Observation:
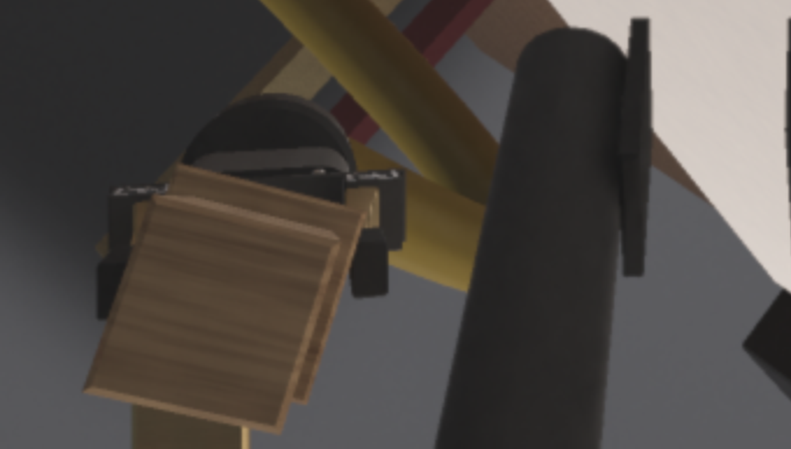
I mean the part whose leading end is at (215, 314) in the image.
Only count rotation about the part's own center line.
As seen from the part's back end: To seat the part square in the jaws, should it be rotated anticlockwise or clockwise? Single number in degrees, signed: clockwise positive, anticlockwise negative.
18.1
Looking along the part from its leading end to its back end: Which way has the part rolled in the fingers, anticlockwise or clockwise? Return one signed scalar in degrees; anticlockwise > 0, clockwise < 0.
-18.1
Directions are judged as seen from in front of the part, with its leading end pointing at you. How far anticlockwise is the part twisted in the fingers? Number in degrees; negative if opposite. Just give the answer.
-18.1
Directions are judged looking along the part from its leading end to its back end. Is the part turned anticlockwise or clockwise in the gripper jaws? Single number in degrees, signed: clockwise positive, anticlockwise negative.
18.1
